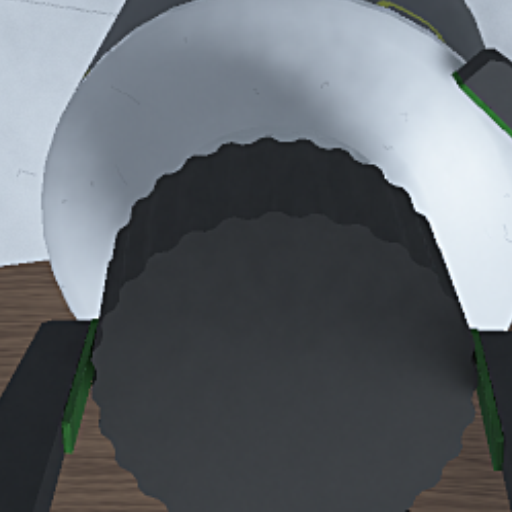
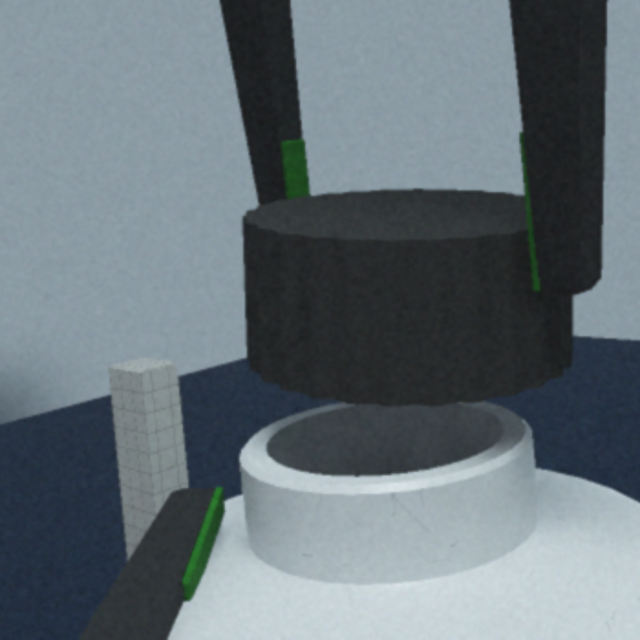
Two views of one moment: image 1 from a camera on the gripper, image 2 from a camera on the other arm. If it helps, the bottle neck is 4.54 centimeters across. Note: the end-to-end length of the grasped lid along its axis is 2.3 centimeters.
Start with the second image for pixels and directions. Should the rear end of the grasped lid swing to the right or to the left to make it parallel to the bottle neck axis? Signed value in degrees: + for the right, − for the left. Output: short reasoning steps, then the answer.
Leading end at [408, 351]
20 mm back along its center line: [406, 227]
If it were straight, that would be at [397, 226]
The difference has a component of 8.8 px to the right
At about 6.32 px/mm, that's 8.8 / 6.32 = 1.4 mm
Its rear end leans asin(1.4 / 20) = 4° that way, so its leading end points to the left
Answer: -4

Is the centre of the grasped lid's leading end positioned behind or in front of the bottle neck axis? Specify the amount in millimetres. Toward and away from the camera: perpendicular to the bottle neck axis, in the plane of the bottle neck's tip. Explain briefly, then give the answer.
The second image: leading end at [408, 351], bottle neck at [384, 434]
The first image: leading end at [274, 292], bottle neck at [276, 287]
Let g be the gap along the axis, d the offset away from the second image's camera, and s the offset to the right in the second image
s ≈ 4.9 mm
In the second image it looks 12.4 mm out along the axis: 0.96 g + 0.29 d = 12.4
In the first image it looks -0.1 mm across the axis (right is positive): -0.8 d + 0.61 s = -0.1
Solving: g = 11.8 mm, d = 3.9 mm
Answer: 3.9 mm behind

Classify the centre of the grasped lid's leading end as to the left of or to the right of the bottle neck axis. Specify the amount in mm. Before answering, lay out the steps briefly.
Leading end at [408, 351], bottle neck at [384, 434]
Gap along the axis ≈ 11.8 mm
Pushed straight on, it lands at [415, 424]
Its miss has a component of 31.4 px to the right
Scale that way ≈ 6.34 px/mm
Offset = 31.4 / 6.34 = 5.0 mm
Answer: 5.0 mm right

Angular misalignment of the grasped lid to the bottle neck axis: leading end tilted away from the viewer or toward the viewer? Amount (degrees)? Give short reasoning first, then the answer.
If it were straight, the grasped lid would be seen about 77° from end-on
It's seen about 73° from end-on
Its rear end leans 77 - 73 = 4° toward the viewer, so its leading end points away from the viewer
Answer: 4° away
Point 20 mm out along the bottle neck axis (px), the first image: [269, 361]
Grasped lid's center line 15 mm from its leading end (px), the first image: [280, 352]
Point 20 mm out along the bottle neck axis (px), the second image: [373, 307]
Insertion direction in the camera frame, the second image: [0.09, 1.00, 0.02]
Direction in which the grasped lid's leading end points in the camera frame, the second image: [0.02, 1.00, 0.09]
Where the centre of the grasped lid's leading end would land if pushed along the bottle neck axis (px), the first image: [278, 252]
